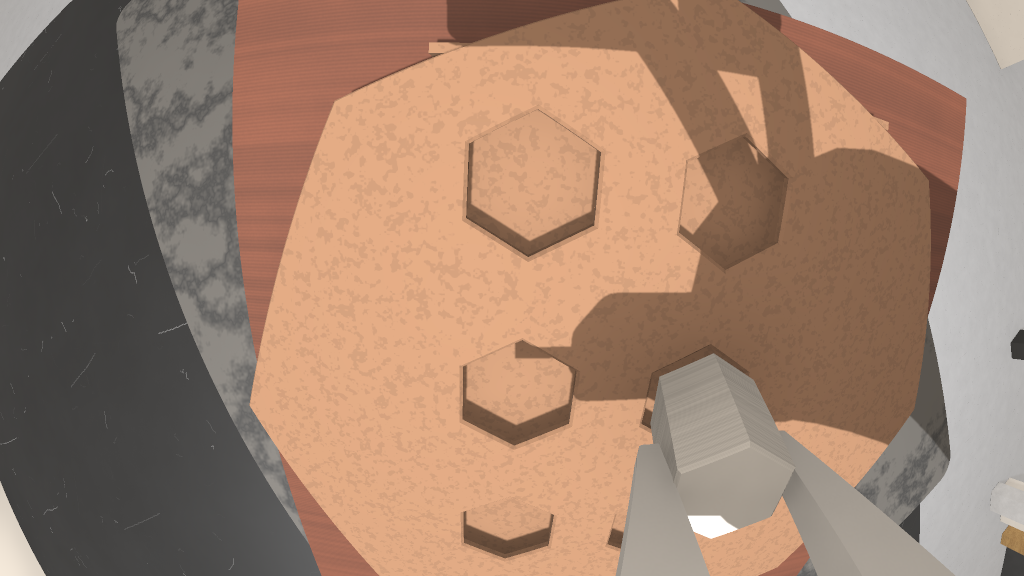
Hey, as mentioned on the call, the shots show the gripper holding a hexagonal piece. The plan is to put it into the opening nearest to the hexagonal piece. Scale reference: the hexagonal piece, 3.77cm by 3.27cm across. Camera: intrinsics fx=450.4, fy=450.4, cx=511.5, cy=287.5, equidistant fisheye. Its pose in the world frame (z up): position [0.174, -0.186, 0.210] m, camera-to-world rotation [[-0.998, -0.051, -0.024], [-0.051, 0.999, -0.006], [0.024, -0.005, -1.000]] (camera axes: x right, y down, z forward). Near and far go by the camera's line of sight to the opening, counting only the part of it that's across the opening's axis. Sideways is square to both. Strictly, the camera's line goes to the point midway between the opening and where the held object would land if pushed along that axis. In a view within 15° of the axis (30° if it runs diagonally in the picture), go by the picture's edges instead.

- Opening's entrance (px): (695,400)
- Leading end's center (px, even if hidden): (701,400)
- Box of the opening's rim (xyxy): [643, 350, 745, 444]
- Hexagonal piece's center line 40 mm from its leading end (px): (726,486)
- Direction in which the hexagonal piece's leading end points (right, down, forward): [0.17, -0.37, 0.92]
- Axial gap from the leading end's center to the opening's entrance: 0.0040 m
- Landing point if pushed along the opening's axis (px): (697,394)
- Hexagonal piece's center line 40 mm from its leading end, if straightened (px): (751,480)
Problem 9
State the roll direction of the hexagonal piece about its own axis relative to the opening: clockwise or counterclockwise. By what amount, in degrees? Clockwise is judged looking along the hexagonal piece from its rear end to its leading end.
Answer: Counterclockwise, 3.2°
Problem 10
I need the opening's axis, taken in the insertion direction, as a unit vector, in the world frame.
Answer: [0.00, -0.34, -0.94]
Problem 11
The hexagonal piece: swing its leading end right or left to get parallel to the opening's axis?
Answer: Left
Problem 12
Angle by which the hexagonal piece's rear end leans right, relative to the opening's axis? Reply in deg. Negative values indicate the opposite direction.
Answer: -9.2
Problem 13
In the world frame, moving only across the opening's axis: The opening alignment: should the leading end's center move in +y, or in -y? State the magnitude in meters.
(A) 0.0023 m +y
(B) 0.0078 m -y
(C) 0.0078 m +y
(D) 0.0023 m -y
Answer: A
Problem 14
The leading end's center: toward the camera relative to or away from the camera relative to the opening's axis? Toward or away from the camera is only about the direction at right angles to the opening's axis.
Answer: Toward
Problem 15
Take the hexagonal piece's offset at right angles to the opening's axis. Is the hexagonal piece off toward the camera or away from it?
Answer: toward
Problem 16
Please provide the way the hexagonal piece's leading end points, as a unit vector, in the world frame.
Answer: [-0.17, -0.38, -0.91]
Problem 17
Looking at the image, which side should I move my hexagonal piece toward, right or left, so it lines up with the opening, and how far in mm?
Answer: Left, 1.6 mm
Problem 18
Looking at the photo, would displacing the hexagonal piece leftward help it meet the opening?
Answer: Yes
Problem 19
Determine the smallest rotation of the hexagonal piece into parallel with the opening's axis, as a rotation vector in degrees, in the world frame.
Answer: [3, -9, 3]
